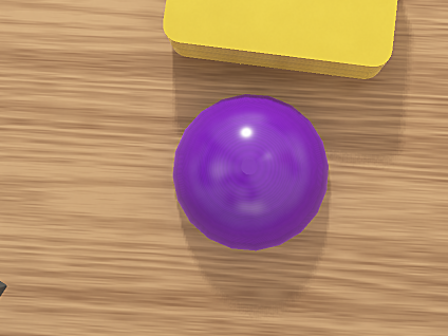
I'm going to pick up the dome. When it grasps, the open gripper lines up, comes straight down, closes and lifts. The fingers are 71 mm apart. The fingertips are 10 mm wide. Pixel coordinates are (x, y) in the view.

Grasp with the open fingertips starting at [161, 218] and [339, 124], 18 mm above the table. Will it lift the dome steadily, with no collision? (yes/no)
no
